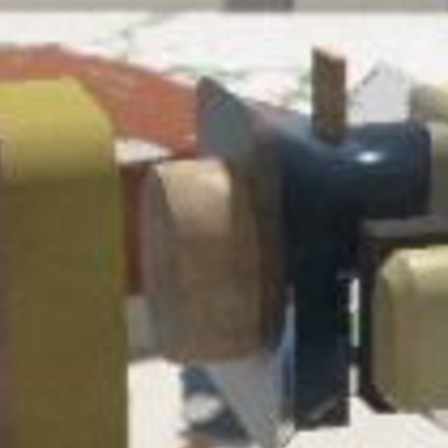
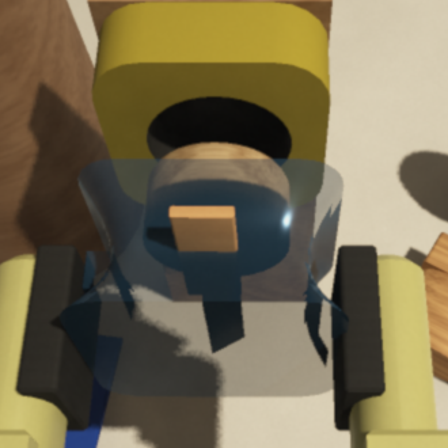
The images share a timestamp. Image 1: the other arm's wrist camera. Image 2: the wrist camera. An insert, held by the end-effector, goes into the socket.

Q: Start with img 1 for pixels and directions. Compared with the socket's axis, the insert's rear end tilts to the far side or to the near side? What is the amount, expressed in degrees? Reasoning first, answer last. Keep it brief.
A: Leading end at [159, 266]
20 mm back along its center line: [324, 252]
If it were straight, that would be at [324, 251]
The difference has a component of 0.1 px to the near side
At about 2.46 px/mm, that's 0.1 / 2.46 = 0.0 mm
Its rear end leans asin(0.0 / 20) = 0° that way
=> 0 degrees
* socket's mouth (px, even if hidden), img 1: [94, 266]
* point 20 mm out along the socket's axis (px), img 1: [261, 252]
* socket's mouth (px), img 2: [219, 144]
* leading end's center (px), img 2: [219, 183]
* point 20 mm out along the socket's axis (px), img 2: [215, 244]
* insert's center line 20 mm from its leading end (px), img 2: [214, 288]
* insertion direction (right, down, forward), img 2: [0.00, -0.90, 0.43]
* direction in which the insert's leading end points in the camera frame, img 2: [0.00, -0.90, 0.43]
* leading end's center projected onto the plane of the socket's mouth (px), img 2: [220, 146]
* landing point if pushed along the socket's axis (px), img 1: [94, 271]
